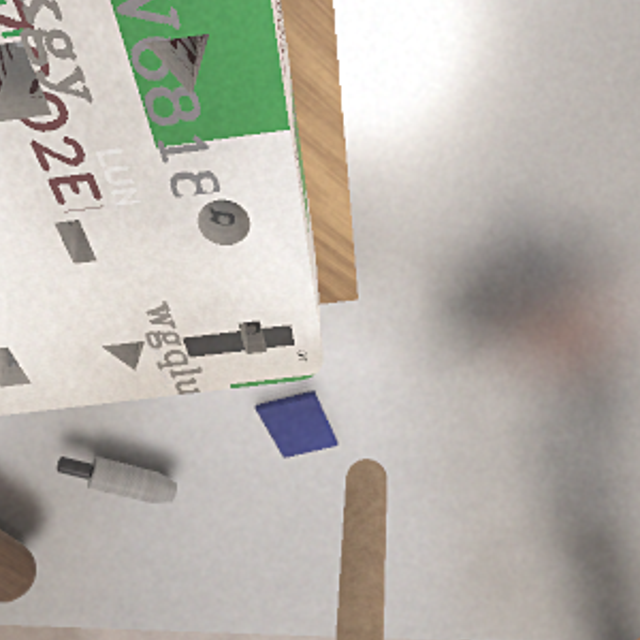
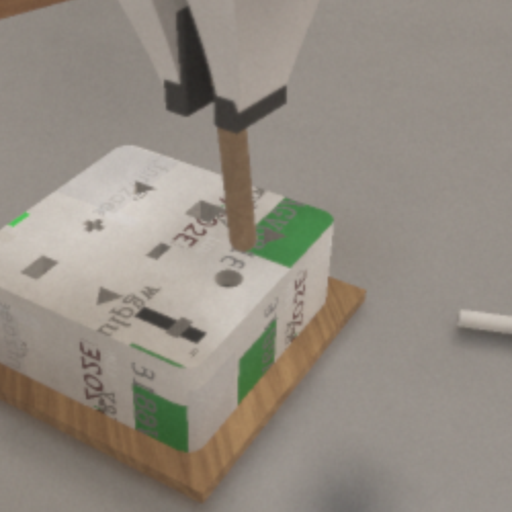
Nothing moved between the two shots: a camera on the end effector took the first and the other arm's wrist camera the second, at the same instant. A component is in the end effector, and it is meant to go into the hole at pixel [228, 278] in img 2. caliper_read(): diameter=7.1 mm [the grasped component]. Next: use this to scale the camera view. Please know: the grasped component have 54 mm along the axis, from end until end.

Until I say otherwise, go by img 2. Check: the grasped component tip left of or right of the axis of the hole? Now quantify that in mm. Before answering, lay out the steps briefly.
Tip at (243, 249), hole at (228, 278)
Gap along the axis ≈ 35.6 mm
Pushed straight in, it lands at (241, 350)
Its miss has a component of 14.0 px right
Scale that way ≈ 3.37 px/mm
Offset = 14.0 / 3.37 = 4.2 mm
=> 4.2 mm right
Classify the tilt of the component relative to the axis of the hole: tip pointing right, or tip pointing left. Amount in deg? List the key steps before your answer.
Tip at (243, 249)
30 mm back along its center line: (233, 144)
If it were straight, that would be at (246, 148)
The difference has a component of 13.1 px left
At about 4.17 px/mm, that's 13.1 / 4.17 = 3.1 mm
Its tail end leans asin(3.1 / 30) = 6° that way, so its tip points right
=> 6° right
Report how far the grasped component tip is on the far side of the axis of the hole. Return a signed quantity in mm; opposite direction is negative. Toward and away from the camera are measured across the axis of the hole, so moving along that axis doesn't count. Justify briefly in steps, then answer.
Img 2: tip at (243, 249), hole at (228, 278)
Img 1: tip at (367, 463), hole at (224, 223)
Let g be the gap along the axis, d the offset away from img 2's camera, and s the offset to the right in img 2
s ≈ 4.1 mm
In img 2 it looks 7.6 mm out along the axis: 0.78 g + 0.62 d - 0.01 s = 7.6
In img 1 it looks 37.0 mm out along the axis: 0.57 g - 0.58 d - 0.58 s = 37.0
Solving: g = 35.8 mm, d = -32.7 mm
=> -32.7
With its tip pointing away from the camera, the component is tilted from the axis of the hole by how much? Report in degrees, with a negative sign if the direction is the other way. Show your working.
If it were straight, the component would be seen about 53° from end-on
It's seen about 58° from end-on
Its tail end leans 58 - 53 = 5° away from the camera, so its tip points toward the camera
=> -5
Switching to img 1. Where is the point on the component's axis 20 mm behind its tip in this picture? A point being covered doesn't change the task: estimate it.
(362, 564)
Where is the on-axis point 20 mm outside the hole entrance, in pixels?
(221, 300)
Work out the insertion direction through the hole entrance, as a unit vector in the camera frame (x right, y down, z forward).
[-0.05, -0.82, 0.57]
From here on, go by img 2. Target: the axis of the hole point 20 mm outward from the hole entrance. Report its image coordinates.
(229, 225)
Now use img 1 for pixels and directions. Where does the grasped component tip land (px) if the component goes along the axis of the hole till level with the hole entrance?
(351, 322)
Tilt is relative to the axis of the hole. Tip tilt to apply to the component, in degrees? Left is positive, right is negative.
+7°
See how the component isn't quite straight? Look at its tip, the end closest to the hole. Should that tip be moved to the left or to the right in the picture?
Left
